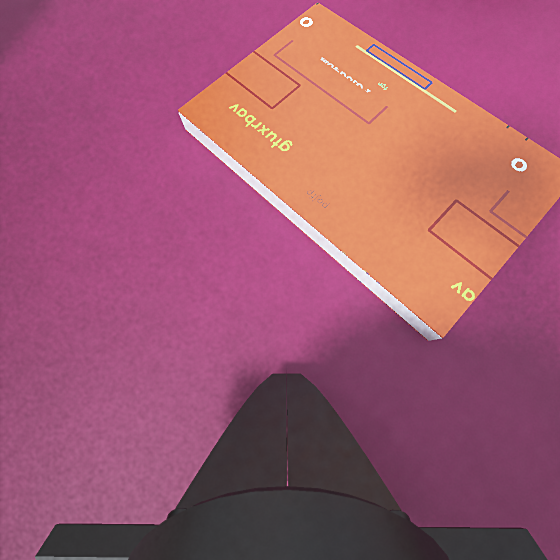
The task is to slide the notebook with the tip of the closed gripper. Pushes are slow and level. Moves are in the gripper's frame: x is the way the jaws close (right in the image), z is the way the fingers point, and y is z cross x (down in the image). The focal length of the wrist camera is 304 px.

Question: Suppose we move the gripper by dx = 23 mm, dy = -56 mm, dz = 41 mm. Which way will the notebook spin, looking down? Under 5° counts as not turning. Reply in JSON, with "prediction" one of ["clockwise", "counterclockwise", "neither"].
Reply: {"prediction": "neither"}

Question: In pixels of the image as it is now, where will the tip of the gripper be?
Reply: (341, 202)
